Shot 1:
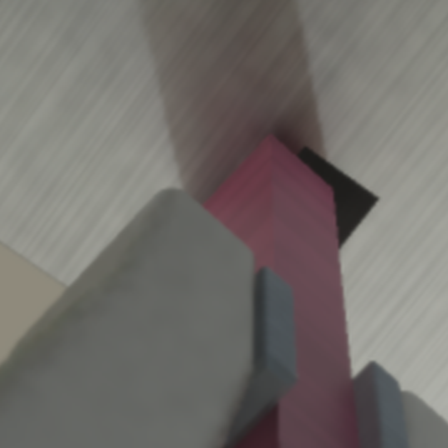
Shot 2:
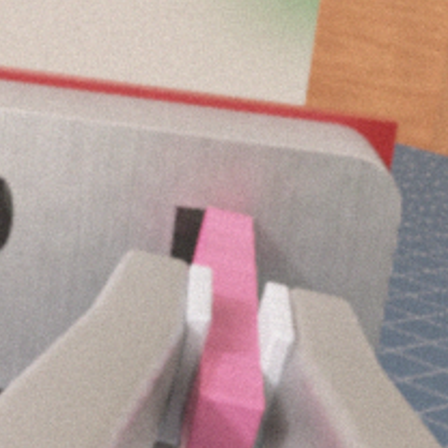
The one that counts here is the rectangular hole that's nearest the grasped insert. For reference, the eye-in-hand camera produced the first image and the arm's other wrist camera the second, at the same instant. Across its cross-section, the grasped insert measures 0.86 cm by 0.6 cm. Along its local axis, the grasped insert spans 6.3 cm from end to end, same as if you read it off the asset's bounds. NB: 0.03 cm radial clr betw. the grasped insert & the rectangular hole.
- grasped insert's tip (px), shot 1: [260, 203]
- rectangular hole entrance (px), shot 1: [304, 221]
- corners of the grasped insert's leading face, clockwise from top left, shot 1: [270, 132], [332, 188], [250, 273], [188, 219]
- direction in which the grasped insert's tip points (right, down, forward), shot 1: [0.00, -0.38, 0.92]
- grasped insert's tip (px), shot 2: [221, 241]
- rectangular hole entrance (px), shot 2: [196, 241]
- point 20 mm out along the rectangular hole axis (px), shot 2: [194, 279]
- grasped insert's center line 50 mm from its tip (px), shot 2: [221, 387]
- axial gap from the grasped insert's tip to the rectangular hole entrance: 0 mm
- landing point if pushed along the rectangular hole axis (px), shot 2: [221, 240]
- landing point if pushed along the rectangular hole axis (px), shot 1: [260, 201]
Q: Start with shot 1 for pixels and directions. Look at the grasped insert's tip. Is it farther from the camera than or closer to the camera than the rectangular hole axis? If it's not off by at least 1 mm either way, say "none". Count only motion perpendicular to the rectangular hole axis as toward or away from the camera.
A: closer
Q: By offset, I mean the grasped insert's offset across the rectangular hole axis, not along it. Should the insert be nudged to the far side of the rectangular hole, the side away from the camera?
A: Yes
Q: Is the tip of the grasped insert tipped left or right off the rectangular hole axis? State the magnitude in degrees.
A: left, 2°
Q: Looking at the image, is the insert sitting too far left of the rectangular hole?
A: Yes
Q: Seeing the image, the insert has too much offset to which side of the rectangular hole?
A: The left
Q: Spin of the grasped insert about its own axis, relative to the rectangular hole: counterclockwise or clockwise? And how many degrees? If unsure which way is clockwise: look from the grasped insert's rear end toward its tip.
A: clockwise, 7°
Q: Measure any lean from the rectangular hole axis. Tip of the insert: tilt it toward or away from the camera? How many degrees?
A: Toward, 3°
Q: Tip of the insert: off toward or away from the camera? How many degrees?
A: Away, 3°
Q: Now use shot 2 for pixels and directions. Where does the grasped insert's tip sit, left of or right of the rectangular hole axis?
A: right
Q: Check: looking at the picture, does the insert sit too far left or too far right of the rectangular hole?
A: Too far right
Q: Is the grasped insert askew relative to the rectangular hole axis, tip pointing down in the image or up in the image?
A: up
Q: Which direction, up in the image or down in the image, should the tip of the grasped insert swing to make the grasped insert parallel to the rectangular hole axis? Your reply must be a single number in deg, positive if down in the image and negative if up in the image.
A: +4
